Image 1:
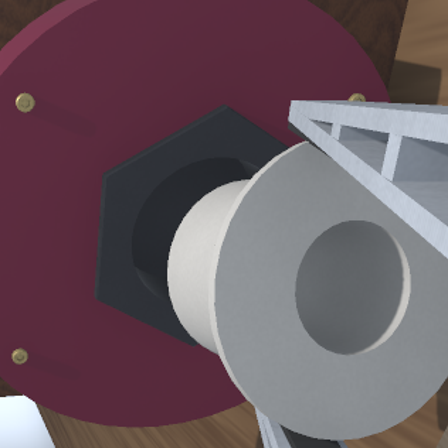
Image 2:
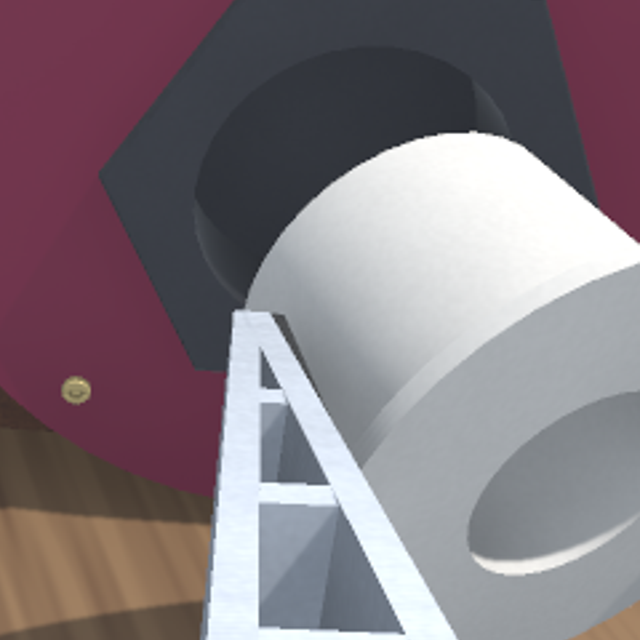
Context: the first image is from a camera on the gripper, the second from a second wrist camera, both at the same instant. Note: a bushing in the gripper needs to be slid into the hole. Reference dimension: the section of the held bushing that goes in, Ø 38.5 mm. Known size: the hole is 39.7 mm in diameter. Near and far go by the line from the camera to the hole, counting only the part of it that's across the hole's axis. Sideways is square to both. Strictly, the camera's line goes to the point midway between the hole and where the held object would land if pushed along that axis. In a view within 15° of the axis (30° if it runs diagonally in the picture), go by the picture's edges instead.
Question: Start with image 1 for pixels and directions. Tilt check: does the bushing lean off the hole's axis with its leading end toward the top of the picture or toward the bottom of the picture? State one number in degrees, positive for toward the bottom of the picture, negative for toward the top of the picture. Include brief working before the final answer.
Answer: Leading end at [250, 270]
30 mm back along its center line: [348, 287]
If it were straight, that would be at [330, 343]
The difference has a component of 53.7 px toward the top of the picture
At about 6.01 px/mm, that's 53.7 / 6.01 = 8.9 mm
Its back end leans asin(8.9 / 30) = 17° that way, so its leading end points toward the bottom of the picture
Answer: 17
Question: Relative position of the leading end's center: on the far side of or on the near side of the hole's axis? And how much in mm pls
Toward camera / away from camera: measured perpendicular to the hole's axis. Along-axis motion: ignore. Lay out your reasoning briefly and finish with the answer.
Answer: Image 1: leading end at [250, 270], hole at [209, 236]
Image 2: leading end at [402, 289], hole at [353, 200]
Let g be the gap along the axis, d the offset away from image 1's camera, and s the offset downward in image 1
s ≈ -0.6 mm
In image 1 it looks 11.1 mm out along the axis: 0.54 g + 0.84 d = 11.1
In image 2 it looks 1.2 mm across the axis (right is positive): -0.95 d - 0.31 s = 1.2
Solving: g = 22.2 mm, d = -1.1 mm
Answer: Near side, 1.1 mm
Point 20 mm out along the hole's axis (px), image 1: [247, 270]
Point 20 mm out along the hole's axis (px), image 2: [387, 282]
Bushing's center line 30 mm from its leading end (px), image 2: [570, 477]
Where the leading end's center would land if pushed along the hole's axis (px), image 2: [363, 197]
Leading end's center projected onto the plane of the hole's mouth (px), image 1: [208, 231]
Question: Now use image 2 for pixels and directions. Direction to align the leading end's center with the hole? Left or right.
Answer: Left
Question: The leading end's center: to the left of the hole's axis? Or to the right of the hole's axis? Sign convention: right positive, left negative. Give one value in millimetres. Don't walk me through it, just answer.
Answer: 1.2
